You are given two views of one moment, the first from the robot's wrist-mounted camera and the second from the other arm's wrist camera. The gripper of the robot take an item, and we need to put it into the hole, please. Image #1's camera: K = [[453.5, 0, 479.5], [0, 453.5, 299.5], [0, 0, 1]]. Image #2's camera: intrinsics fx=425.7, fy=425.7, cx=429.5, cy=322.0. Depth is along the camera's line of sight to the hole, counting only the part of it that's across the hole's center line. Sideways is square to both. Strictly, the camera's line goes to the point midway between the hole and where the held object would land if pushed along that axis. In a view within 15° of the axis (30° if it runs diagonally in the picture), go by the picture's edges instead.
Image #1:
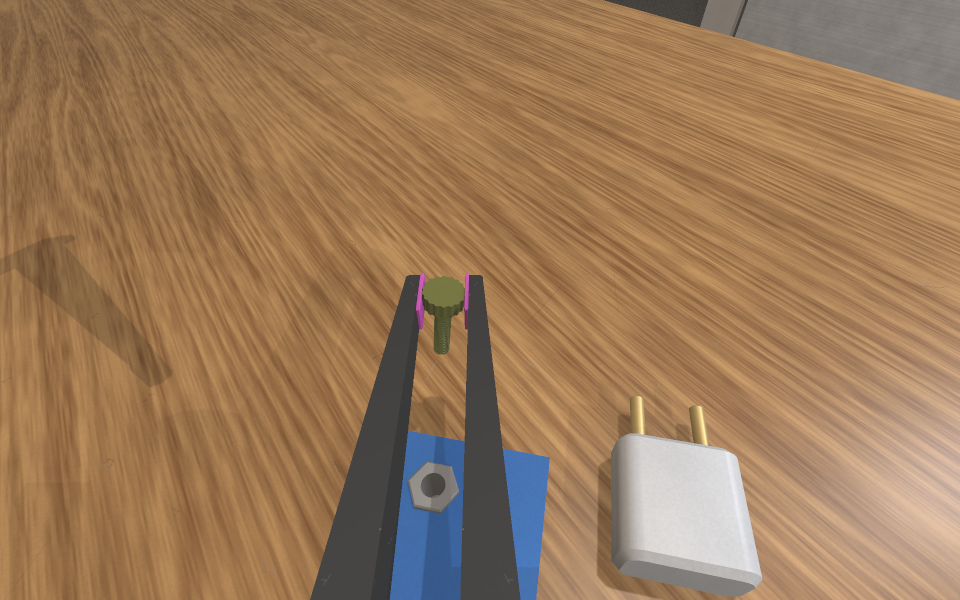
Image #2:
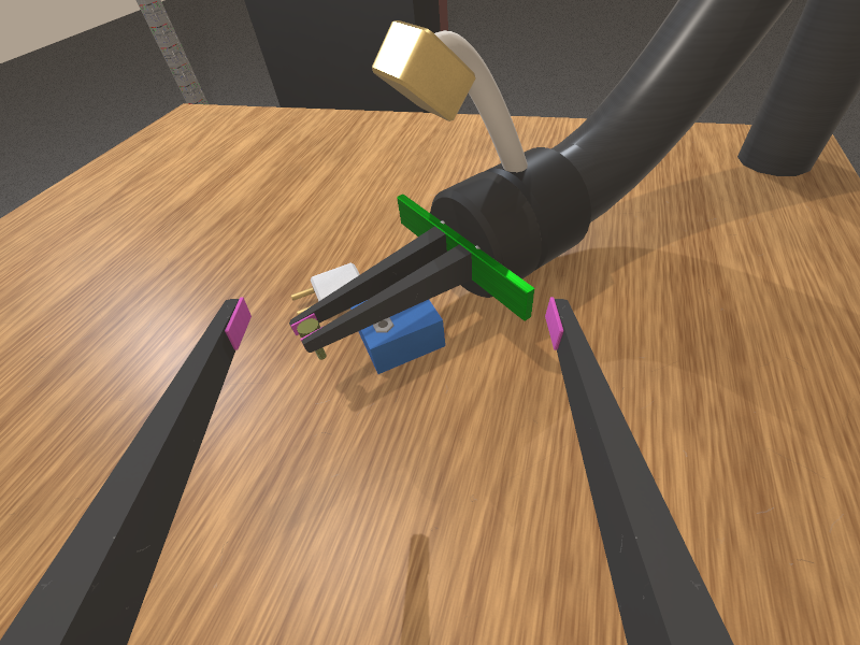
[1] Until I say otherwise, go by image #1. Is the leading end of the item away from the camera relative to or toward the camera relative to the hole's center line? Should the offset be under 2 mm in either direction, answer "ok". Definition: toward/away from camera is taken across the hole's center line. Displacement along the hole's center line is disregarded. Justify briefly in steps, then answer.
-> Image #1: leading end at (441, 348), hole at (433, 485)
Image #2: leading end at (322, 356), hole at (383, 324)
Let g be the gap along the axis, d the offset away from image #1's camera, and s the offset to the right in image #1
s ≈ 7.1 mm
In image #1 it looks 37.9 mm out along the axis: 0.38 g + 0.92 d - 0.07 s = 37.9
In image #2 it looks -9.6 mm out along the axis: 0.68 g - 0.38 d + 0.63 s = -9.6
Solving: g = 2.1 mm, d = 40.9 mm
Answer: Away
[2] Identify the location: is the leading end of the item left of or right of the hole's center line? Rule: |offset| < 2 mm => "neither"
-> Right
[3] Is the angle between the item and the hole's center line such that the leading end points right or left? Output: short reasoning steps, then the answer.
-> Leading end at (441, 348)
20 mm back along its center line: (443, 304)
If it were straight, that would be at (437, 304)
The difference has a component of 6.3 px right
At about 3.6 px/mm, that's 6.3 / 3.6 = 1.8 mm
Its back end leans asin(1.8 / 20) = 5° that way, so its leading end points left
Answer: Left
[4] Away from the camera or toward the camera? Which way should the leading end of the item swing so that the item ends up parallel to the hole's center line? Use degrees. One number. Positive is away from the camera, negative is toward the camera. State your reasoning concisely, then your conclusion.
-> If it were straight, the item would be seen about 38° from end-on
It's seen about 38° from end-on
Its back end leans 38 - 38 = 0°
Answer: 0
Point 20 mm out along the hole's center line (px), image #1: (426, 448)
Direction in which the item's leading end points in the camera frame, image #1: [-0.09, 0.69, 0.72]
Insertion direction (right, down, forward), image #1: [0.00, 0.69, 0.72]
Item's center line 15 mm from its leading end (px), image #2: (314, 339)
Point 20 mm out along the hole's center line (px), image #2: (377, 301)
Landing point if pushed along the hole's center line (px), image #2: (323, 358)
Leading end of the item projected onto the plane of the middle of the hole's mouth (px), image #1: (441, 352)
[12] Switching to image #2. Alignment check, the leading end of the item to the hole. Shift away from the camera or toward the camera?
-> Away
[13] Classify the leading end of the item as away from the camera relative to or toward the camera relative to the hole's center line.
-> Toward
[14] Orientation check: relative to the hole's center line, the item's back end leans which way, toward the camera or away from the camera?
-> Away
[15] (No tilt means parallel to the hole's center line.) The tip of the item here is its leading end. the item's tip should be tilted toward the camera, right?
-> no
